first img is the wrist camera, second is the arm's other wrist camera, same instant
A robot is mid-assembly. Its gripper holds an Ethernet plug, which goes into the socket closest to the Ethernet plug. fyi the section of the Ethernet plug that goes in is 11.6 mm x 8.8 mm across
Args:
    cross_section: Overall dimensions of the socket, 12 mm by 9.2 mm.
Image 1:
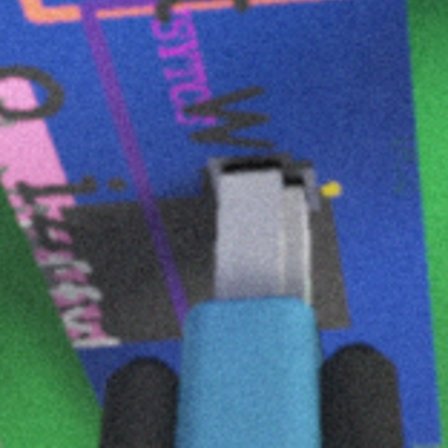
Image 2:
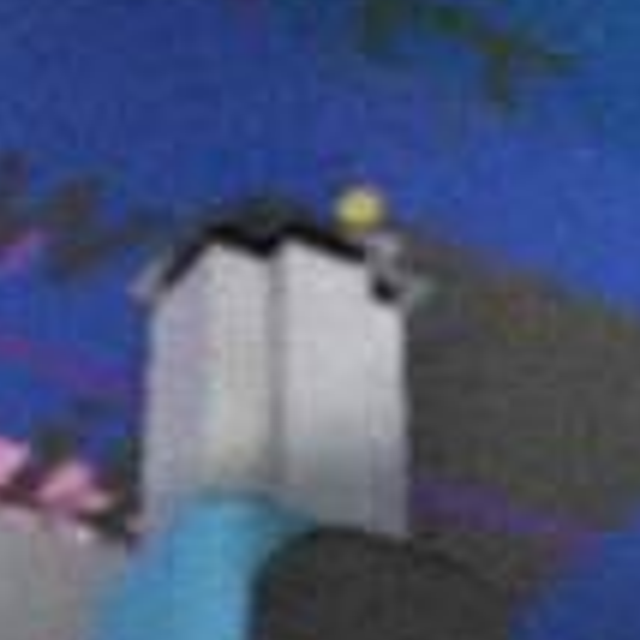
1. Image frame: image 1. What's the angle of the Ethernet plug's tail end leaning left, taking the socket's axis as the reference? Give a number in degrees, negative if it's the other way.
-0.3
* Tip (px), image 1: (257, 202)
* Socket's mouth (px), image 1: (257, 193)
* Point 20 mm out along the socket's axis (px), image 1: (254, 372)
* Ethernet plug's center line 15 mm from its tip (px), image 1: (255, 334)
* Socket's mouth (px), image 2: (279, 287)
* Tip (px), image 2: (276, 307)
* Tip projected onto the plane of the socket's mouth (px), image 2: (277, 286)
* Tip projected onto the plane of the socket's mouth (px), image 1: (257, 192)
